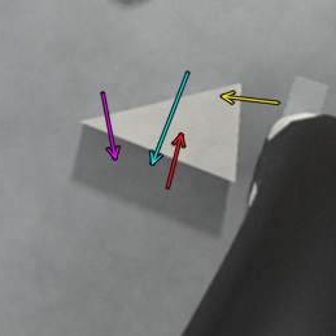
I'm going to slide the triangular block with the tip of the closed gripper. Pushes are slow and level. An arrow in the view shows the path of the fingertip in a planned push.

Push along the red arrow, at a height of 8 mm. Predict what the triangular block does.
It slides along with almost no turn.
